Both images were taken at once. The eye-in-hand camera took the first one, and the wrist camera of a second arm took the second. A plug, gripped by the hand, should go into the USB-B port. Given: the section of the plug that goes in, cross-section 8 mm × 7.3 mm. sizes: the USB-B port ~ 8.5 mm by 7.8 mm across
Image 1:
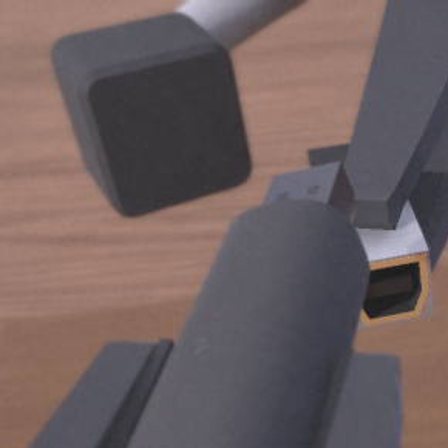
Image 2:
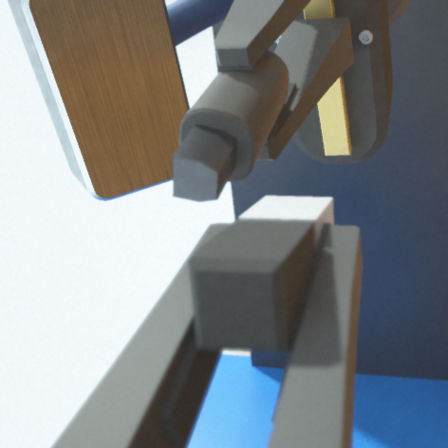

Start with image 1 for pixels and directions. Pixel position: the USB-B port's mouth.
(389, 291)
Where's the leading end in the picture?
(319, 195)
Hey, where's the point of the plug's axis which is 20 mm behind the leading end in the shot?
(283, 300)
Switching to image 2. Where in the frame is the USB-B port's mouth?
(300, 231)
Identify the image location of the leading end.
(195, 182)
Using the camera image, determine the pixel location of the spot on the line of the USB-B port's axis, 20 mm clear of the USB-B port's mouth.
(325, 201)
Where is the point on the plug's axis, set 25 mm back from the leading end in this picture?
(235, 117)
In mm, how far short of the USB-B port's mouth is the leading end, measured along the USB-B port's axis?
3.0 mm
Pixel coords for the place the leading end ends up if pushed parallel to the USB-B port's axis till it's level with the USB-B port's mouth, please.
(187, 186)
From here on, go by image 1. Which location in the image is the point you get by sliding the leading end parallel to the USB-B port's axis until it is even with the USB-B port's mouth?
(315, 181)
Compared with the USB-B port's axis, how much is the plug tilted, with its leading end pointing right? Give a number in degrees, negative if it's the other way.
+18
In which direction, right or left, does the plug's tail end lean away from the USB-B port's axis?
Left
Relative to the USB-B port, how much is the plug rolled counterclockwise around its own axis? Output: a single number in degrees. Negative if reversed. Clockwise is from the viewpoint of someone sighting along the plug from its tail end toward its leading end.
+13
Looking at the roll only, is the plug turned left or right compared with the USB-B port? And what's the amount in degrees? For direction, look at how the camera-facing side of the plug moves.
Left, 13 degrees
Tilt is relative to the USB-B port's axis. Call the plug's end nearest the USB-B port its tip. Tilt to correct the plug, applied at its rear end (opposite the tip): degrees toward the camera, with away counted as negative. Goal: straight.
-5°
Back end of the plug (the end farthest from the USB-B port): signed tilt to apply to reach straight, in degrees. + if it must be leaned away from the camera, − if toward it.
5°
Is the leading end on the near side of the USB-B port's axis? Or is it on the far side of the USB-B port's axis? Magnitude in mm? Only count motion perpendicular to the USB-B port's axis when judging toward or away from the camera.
Near side, 18.4 mm
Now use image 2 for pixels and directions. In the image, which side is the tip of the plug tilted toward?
Right
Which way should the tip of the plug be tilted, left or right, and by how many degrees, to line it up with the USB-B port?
Left, 2 degrees
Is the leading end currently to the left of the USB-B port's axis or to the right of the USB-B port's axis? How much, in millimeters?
Left, 17.5 mm
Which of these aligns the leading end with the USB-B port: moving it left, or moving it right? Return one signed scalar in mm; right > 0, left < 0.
+17.5
